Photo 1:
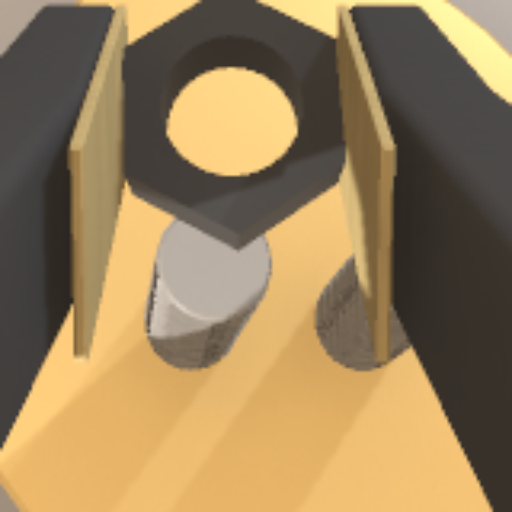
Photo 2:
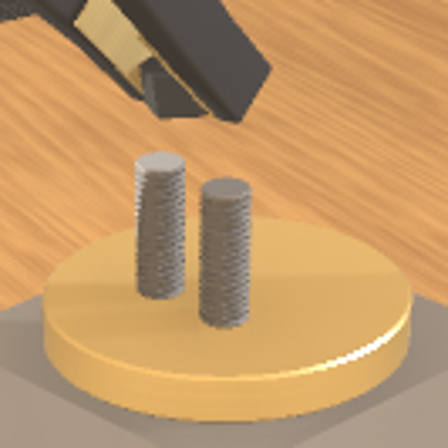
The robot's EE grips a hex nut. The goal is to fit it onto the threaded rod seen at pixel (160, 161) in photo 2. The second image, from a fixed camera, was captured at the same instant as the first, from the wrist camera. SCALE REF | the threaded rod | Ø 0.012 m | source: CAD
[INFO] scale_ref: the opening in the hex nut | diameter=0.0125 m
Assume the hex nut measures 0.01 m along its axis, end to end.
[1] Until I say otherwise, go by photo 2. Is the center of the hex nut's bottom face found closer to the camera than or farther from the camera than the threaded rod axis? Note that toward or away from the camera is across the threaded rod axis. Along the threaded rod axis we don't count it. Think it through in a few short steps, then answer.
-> Photo 2: lower end at (191, 101), threaded rod at (160, 161)
Photo 1: lower end at (232, 131), threaded rod at (215, 260)
Let g be the gap along the axis, d the offset away from photo 2's camera, and s the offset to the right in photo 2
s ≈ 7.1 mm
In photo 2 it looks 13.4 mm out along the axis: 0.92 g + 0.4 d = 13.4
In photo 1 it looks -3.1 mm across the axis (right is positive): -0.93 d + 0.38 s = -3.1
Solving: g = 11.9 mm, d = 6.2 mm
=> Farther

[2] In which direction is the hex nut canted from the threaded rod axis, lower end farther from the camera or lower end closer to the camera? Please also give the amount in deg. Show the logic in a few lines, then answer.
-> If it were straight, the hex nut would be seen about 68° from end-on
It's seen about 69° from end-on
Its upper end leans 69 - 68 = 1° farther from the camera, so its lower end points closer to the camera
=> 1° closer

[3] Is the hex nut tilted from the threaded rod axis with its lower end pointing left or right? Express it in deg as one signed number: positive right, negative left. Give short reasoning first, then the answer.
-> Lower end at (191, 101)
10 mm back along its center line: (185, 61)
If it were straight, that would be at (191, 60)
The difference has a component of 6.0 px left
At about 4.39 px/mm, that's 6.0 / 4.39 = 1.4 mm
Its upper end leans asin(1.4 / 10) = 8° that way, so its lower end points right
=> 8

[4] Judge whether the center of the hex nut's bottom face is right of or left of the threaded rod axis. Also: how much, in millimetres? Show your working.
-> Lower end at (191, 101), threaded rod at (160, 161)
Gap along the axis ≈ 12.0 mm
Pushed straight on, it lands at (190, 150)
Its miss has a component of 30.7 px right
Scale that way ≈ 4.31 px/mm
Offset = 30.7 / 4.31 = 7.1 mm
=> 7.1 mm right
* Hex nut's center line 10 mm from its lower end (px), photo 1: (232, 104)
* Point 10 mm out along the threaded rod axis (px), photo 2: (160, 120)
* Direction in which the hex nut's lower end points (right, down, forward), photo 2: [0.19, 0.83, 0.52]
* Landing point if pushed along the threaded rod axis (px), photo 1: (220, 167)

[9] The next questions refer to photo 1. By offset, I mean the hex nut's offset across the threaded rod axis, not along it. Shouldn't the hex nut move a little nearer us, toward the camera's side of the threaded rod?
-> Yes

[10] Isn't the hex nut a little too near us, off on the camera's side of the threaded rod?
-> No
